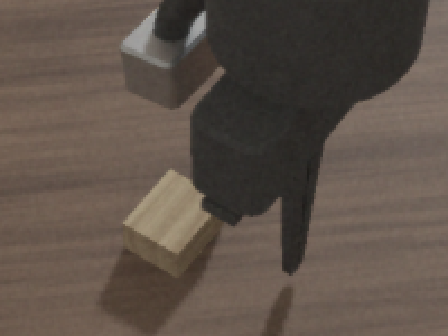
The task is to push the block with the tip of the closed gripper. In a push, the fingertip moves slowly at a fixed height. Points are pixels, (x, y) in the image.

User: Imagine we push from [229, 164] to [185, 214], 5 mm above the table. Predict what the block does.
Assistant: It slides along with almost no turn.
